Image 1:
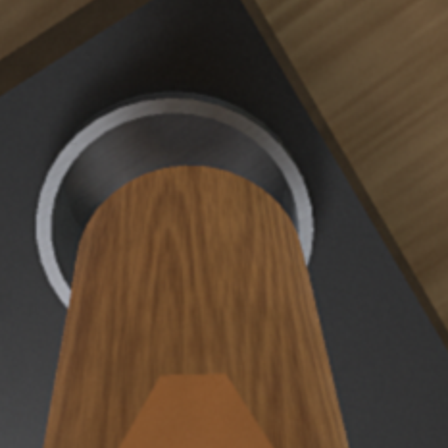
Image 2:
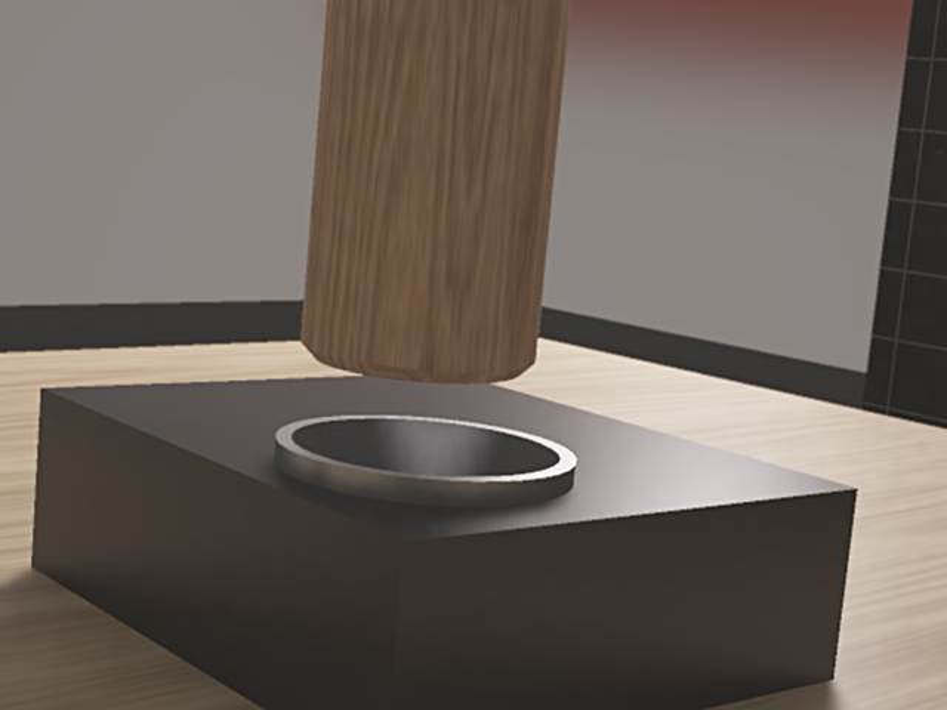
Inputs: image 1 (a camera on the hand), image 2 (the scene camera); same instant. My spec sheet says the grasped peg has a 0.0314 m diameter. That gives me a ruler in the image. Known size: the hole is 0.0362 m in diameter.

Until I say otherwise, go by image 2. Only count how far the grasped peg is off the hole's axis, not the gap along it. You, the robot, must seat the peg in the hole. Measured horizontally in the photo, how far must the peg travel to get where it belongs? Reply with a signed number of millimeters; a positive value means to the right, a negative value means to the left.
+2.1 mm

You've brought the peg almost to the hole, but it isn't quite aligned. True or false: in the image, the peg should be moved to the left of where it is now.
False

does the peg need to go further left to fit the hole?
no
